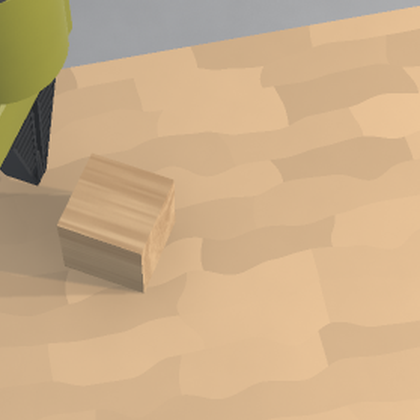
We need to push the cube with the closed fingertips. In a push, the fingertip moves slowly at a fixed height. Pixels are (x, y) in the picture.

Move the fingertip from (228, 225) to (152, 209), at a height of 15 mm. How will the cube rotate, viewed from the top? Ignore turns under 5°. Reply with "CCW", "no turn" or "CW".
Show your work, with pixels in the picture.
In the picture, it goes mostly left.
The center of mass is at (118, 223). Projected to the push's height, it's at (118, 229).
The push's line passes above the center of mass.
Pushing left, above the center of mass, turns it counterclockwise.
Answer: CCW
